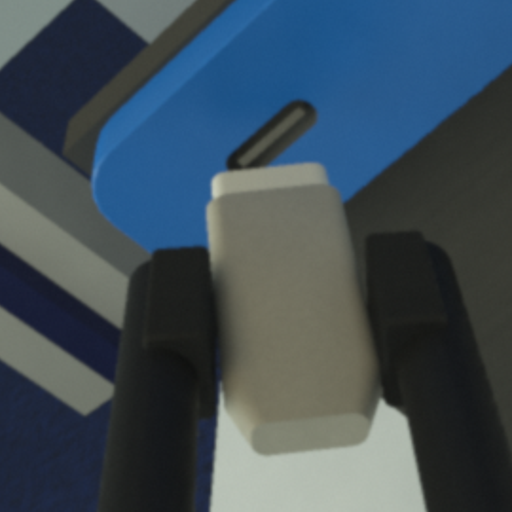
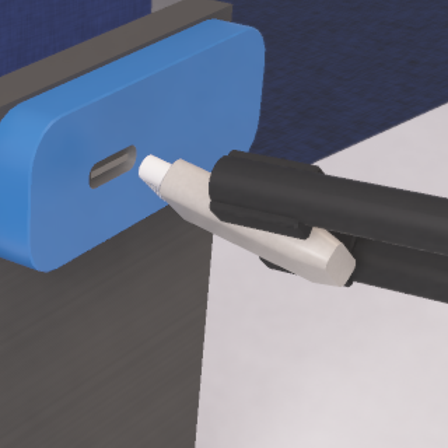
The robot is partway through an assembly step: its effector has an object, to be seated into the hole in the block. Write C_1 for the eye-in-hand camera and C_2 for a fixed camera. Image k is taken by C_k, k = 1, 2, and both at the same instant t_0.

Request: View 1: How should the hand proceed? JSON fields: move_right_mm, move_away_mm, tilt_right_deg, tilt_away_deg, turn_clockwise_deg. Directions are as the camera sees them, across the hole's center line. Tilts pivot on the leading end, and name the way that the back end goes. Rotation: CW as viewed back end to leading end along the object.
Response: {"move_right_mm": 0.9, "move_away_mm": 0.2, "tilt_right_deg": -2, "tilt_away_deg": -8, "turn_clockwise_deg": -41}
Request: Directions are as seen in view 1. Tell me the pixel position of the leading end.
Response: (269, 179)
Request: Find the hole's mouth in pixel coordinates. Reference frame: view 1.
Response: (271, 140)
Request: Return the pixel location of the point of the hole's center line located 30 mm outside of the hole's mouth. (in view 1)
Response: (285, 263)
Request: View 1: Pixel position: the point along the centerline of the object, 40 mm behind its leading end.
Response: (306, 410)
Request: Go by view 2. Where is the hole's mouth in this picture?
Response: (113, 166)
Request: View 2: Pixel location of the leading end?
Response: (156, 177)
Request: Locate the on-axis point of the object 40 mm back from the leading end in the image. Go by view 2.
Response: (325, 258)
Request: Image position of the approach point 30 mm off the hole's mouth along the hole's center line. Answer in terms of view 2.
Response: (240, 204)
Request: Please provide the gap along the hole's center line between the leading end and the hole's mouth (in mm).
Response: 11 mm
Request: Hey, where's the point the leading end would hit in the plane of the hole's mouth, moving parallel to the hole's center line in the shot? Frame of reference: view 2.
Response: (111, 164)
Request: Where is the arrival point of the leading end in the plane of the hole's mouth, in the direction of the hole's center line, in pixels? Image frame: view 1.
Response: (265, 139)
